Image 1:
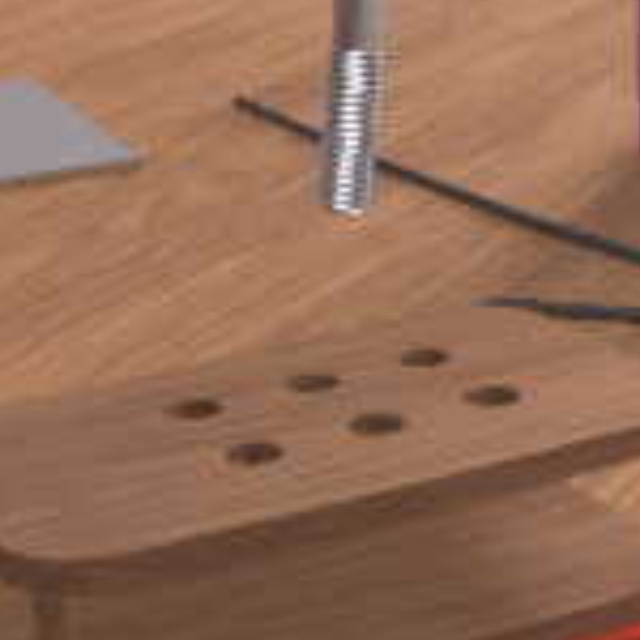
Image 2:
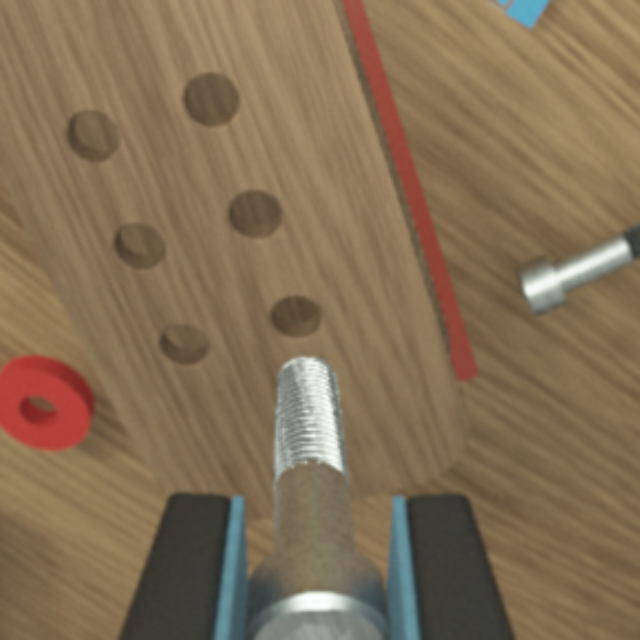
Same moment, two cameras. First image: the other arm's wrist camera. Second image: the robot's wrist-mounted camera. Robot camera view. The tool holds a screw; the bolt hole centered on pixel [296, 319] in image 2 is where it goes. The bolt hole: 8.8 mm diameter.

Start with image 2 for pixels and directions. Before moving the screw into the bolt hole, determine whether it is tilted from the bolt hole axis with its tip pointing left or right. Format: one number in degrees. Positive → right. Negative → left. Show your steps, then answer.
Tip at [307, 381]
30 mm back along its center line: [313, 525]
If it were straight, that would be at [302, 548]
The difference has a component of 9.4 px right
At about 10.0 px/mm, that's 9.4 / 10.0 = 0.9 mm
Its tail end leans asin(0.9 / 30) = 2° that way, so its tip points left
Answer: -2
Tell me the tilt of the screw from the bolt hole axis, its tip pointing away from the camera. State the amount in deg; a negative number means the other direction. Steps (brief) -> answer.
Tip at [307, 381]
30 mm back along its center line: [313, 525]
If it were straight, that would be at [302, 548]
The difference has a component of 22.1 px toward the camera
At about 6.51 px/mm, that's 22.1 / 6.51 = 3.4 mm
Its tail end leans asin(3.4 / 30) = 7° that way, so its tip points away from the camera
Answer: 7
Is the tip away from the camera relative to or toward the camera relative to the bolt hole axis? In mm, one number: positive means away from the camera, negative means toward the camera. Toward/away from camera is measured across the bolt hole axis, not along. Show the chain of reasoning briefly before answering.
Image 2: tip at [307, 381], bolt hole at [296, 319]
Image 1: tip at [342, 206], bolt hole at [253, 451]
Let g be the gap along the axis, d the offset away from image 2's camera, and s the offset to the right in image 2
s ≈ 1.9 mm
In image 2 it looks 8.1 mm out along the axis: 0.54 g + 0.84 d - 0.01 s = 8.1
In image 1 it looks 34.1 mm out along the axis: 0.92 g - 0.04 d - 0.38 s = 34.1
Solving: g = 37.2 mm, d = -14.3 mm
Answer: -14.3
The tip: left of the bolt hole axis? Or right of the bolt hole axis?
right
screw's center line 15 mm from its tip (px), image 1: [351, 104]
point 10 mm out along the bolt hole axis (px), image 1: [250, 388]
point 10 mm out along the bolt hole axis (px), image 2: [294, 351]
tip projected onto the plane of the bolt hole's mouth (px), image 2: [310, 248]
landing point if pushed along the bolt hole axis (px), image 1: [348, 448]
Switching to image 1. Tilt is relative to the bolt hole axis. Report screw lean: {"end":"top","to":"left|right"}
{"end":"top","to":"right"}
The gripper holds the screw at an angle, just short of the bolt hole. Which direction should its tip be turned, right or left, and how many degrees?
Right, 7 degrees
